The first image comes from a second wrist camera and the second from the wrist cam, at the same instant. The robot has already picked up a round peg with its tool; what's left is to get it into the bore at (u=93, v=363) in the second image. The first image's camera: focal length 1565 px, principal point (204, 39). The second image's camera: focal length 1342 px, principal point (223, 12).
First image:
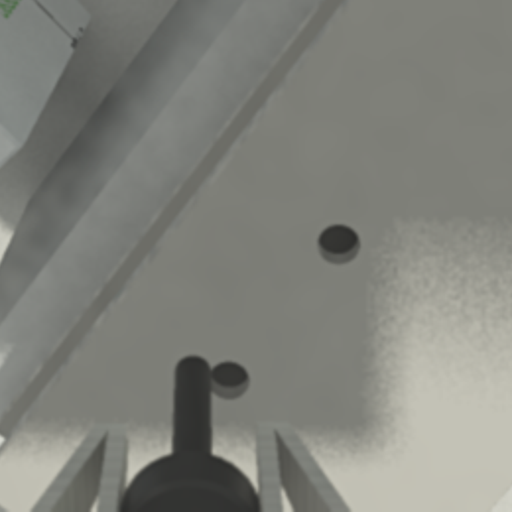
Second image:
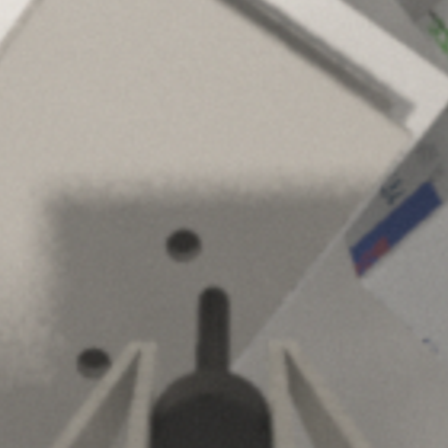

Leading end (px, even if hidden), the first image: (193, 370)
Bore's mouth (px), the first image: (338, 244)
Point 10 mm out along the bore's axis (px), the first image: (341, 278)
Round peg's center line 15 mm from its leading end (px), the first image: (192, 435)
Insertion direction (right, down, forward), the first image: [0.05, -0.24, 0.97]
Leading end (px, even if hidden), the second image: (213, 299)
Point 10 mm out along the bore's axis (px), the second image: (90, 401)
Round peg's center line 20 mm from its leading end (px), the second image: (212, 375)
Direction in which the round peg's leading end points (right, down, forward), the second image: [0.00, -0.24, 0.97]
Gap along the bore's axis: 7 mm
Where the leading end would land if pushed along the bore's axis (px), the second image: (211, 276)
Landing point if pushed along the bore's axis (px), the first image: (196, 344)

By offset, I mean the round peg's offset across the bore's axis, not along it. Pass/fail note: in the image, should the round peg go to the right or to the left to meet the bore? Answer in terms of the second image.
To the left

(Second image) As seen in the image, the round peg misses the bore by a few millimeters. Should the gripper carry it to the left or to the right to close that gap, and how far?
To the left, 16 mm

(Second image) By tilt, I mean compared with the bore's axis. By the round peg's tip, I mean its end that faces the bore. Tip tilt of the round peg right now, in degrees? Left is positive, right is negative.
-3°

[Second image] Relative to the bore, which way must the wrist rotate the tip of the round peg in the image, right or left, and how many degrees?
Left, 3 degrees

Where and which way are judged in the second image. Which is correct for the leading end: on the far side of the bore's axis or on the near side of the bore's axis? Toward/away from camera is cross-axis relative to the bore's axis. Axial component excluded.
Near side

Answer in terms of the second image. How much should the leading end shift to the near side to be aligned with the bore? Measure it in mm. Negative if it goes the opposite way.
-13
